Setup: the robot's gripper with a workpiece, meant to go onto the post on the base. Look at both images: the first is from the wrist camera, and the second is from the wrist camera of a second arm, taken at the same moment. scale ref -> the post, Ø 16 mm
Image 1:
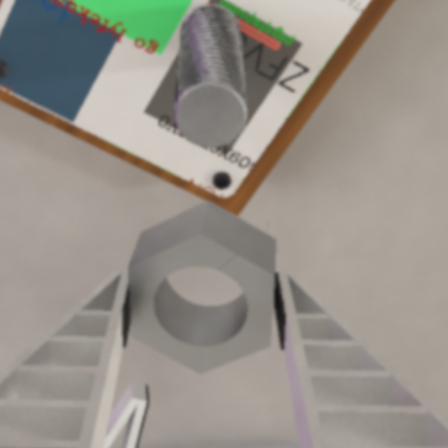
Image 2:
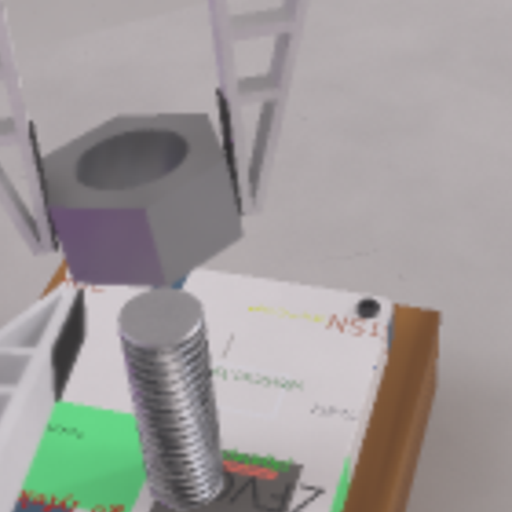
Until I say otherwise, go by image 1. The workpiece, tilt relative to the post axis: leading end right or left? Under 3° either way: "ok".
right
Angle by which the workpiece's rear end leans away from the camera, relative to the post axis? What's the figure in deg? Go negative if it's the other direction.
-8
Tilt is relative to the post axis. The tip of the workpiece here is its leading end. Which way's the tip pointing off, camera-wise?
Away from the camera.
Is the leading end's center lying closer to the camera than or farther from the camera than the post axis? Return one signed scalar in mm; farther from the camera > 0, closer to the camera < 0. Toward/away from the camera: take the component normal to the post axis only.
16
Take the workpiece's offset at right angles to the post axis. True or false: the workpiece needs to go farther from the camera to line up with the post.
False
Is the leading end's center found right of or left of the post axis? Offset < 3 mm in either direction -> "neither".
neither
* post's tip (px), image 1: [210, 117]
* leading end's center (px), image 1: [207, 269]
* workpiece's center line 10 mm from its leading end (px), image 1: [202, 296]
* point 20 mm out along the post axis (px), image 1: [210, 165]
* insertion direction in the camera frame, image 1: [0.02, -0.59, 0.80]
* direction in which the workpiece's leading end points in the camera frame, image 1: [0.11, -0.48, 0.87]
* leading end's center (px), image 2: [152, 235]
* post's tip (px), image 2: [160, 315]
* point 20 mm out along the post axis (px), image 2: [147, 229]
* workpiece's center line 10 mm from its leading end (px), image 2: [137, 179]
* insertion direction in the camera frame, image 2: [0.04, 0.75, 0.66]
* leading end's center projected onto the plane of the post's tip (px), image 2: [174, 379]
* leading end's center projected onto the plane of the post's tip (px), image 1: [208, 181]
